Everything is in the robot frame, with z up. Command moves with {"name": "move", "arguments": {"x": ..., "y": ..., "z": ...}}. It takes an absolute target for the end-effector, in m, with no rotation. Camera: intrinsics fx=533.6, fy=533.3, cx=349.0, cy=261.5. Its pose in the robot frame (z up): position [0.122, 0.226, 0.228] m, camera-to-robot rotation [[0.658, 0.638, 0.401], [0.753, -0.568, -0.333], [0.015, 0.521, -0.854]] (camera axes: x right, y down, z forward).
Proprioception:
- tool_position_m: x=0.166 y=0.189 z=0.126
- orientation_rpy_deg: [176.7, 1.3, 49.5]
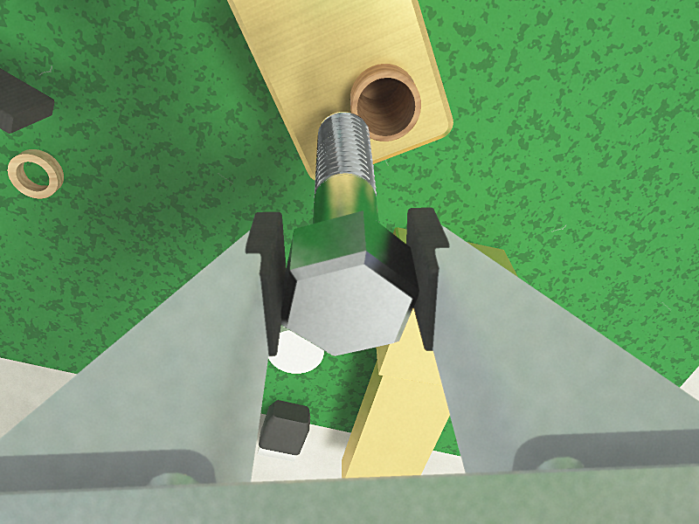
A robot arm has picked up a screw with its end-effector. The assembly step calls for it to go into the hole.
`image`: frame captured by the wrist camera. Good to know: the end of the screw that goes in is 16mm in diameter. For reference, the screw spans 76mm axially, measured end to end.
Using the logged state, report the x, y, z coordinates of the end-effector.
x=0.166 y=0.189 z=0.126
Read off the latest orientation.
[176.7, 1.3, 49.5]
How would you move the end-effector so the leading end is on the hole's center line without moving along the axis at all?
{"name": "move", "arguments": {"x": 0.169, "y": 0.204, "z": 0.126}}
